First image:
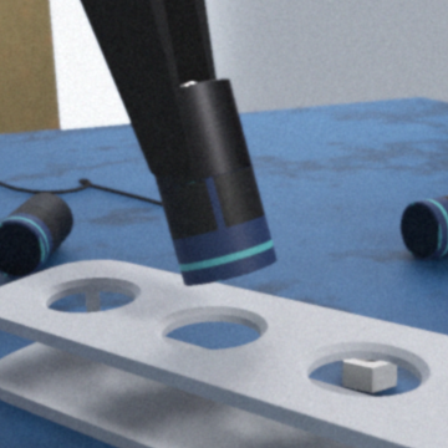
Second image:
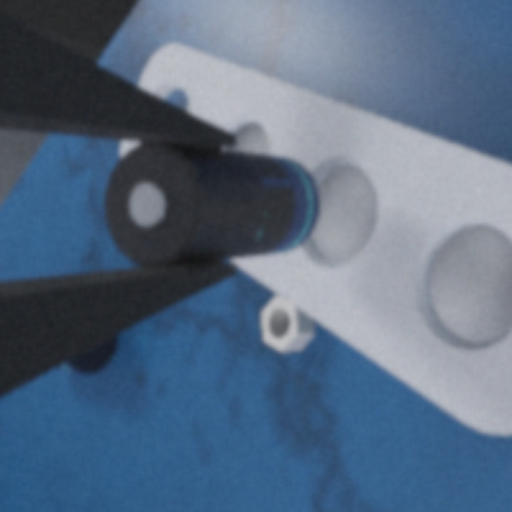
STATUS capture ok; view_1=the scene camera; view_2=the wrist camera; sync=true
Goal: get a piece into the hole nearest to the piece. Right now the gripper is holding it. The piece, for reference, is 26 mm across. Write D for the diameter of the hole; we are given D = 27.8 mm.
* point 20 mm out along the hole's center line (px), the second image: [282, 201]
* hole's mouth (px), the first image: [211, 326]
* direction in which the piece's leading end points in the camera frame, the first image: [0.26, 0.96, 0.10]
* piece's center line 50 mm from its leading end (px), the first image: [182, 91]
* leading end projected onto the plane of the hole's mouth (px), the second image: [319, 212]

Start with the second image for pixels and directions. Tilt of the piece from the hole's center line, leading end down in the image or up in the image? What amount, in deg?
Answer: up, 5°

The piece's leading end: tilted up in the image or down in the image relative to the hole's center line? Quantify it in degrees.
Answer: up, 5°
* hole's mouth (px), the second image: [335, 211]
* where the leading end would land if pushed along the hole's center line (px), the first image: [232, 328]
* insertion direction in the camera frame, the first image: [0.04, 0.95, 0.31]
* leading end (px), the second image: [277, 204]
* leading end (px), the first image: [230, 273]

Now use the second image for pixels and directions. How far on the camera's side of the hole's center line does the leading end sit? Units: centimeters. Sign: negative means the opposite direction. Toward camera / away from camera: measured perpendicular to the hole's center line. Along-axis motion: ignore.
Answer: -0.59

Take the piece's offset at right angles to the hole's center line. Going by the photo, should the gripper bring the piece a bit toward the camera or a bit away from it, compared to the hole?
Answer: A bit toward the camera, 5.9 mm.

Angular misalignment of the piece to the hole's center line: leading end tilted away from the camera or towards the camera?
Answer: away

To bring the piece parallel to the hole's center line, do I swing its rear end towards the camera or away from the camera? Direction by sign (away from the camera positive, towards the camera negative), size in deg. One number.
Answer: 17
